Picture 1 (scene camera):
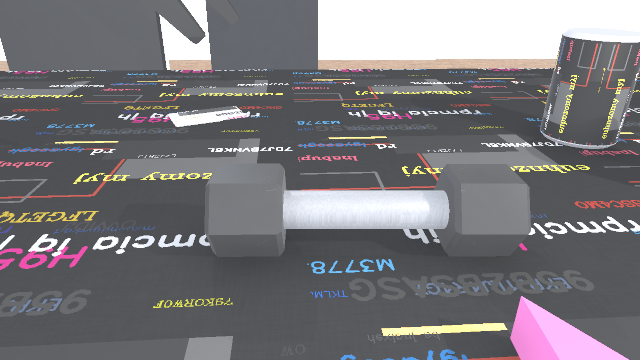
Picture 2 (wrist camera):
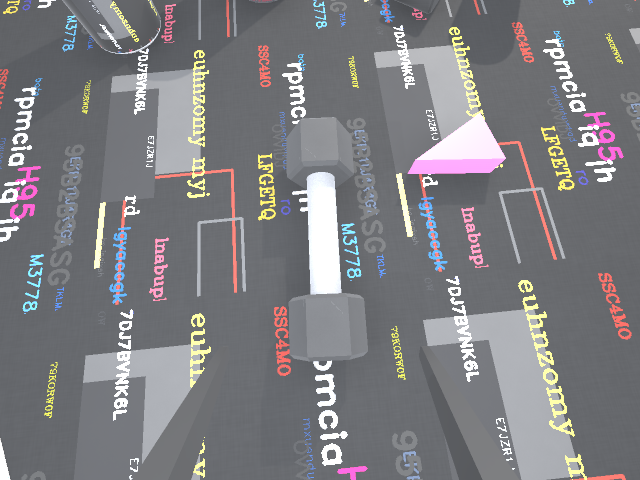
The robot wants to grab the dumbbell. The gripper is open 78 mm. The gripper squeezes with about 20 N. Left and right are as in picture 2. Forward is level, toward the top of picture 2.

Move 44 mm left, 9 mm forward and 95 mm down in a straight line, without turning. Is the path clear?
No.
